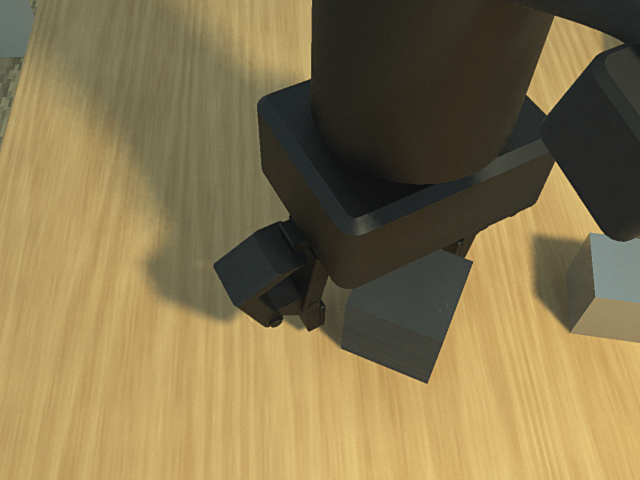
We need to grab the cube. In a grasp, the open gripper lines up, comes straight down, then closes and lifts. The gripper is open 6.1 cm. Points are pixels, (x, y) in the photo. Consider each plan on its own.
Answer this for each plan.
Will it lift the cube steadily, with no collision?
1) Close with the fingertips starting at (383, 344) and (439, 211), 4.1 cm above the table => No.
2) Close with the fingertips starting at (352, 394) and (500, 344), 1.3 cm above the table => No.
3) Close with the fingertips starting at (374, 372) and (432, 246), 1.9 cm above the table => Yes.
